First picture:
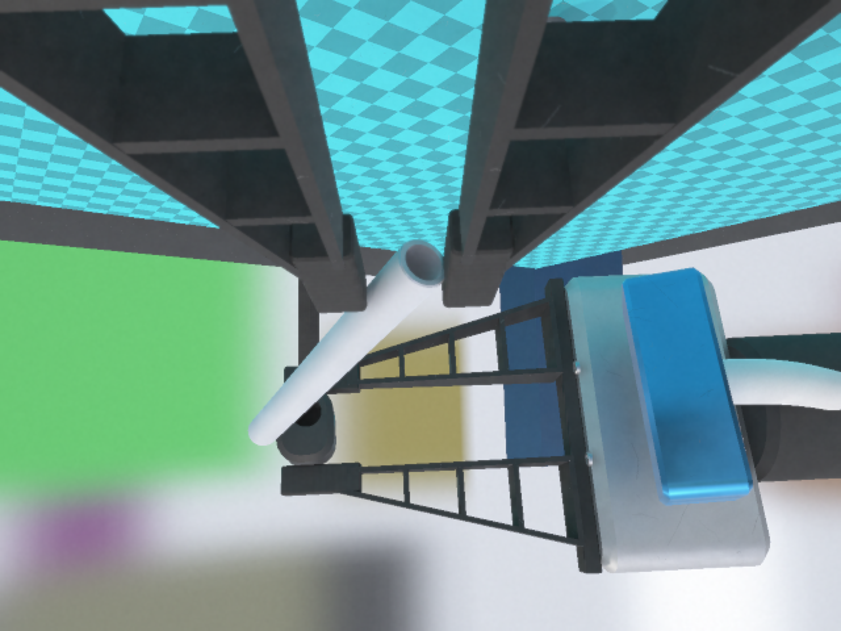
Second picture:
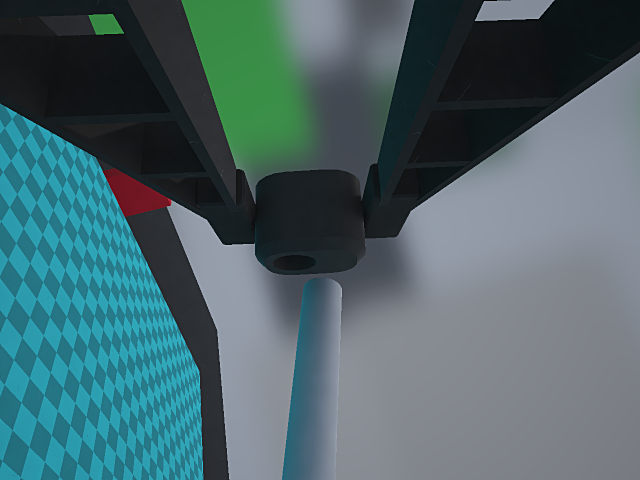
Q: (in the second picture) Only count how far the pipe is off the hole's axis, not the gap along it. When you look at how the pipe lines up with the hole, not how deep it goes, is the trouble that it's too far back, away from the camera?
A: Yes

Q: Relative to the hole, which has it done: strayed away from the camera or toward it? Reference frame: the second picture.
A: away

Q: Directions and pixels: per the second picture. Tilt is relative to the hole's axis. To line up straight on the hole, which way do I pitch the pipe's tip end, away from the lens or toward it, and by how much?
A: Toward the lens, 22°

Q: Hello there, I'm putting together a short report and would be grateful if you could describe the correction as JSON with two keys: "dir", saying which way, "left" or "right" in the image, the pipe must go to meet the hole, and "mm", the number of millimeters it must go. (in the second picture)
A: {"dir": "left", "mm": 7.0}

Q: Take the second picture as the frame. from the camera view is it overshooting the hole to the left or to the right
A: to the right

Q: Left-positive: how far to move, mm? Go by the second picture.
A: 7.0 mm

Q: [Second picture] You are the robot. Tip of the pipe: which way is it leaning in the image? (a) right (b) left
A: a

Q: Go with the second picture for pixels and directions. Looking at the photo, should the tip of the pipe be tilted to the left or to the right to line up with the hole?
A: To the left.
